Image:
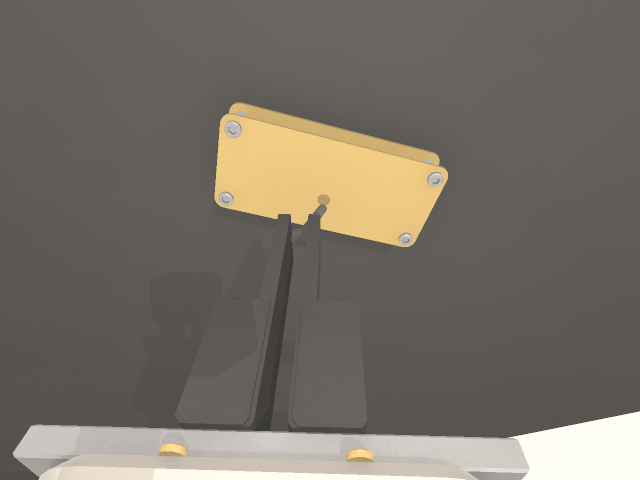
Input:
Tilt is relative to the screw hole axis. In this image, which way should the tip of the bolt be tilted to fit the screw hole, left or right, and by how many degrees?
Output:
Left, 20 degrees
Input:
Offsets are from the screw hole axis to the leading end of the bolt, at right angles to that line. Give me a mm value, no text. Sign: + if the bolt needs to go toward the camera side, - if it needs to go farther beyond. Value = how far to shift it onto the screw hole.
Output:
-3
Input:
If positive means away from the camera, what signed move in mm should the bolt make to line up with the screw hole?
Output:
+3 mm
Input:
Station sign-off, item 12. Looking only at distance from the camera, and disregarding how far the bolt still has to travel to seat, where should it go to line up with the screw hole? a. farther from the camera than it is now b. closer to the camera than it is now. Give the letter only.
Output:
a
